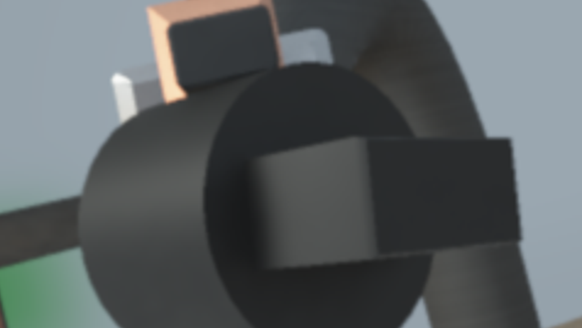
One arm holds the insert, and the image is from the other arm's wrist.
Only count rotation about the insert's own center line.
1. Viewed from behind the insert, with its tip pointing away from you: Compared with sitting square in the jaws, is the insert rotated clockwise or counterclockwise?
Counterclockwise
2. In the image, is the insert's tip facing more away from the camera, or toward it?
Toward
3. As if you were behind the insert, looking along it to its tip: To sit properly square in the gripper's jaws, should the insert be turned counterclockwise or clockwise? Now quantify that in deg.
Clockwise, 9°
